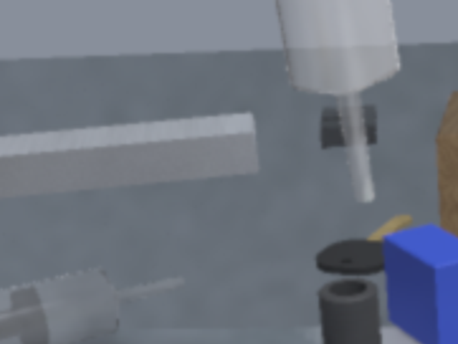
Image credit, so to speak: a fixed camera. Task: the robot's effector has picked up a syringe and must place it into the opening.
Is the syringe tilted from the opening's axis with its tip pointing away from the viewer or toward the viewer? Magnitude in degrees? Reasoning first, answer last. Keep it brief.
If it were straight, the syringe would be seen about 72° from end-on
It's seen about 70° from end-on
Its back end leans 72 - 70 = 2° toward the viewer, so its tip points away from the viewer
Answer: away, 2°

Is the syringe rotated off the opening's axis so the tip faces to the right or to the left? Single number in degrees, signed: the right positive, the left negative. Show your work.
Tip at [365, 198]
30 mm back along its center line: [339, 41]
If it were straight, that would be at [353, 39]
The difference has a component of 13.7 px to the left
At about 5.6 px/mm, that's 13.7 / 5.6 = 2.4 mm
Its back end leans asin(2.4 / 30) = 5° that way, so its tip points to the right
Answer: 5

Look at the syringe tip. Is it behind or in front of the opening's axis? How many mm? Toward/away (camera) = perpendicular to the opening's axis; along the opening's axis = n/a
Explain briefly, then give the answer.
Tip at [365, 198], opening at [347, 288]
Gap along the axis ≈ 6.3 mm
Pushed straight in, it lands at [367, 230]
Its miss has a component of 56.2 px away from the viewer
Scale that way ≈ 1.98 px/mm
Offset = 56.2 / 1.98 = 28.4 mm
Answer: behind, 28.4 mm
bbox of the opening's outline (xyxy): [328, 280, 367, 295]
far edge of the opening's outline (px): [347, 281]
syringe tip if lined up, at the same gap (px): [345, 253]
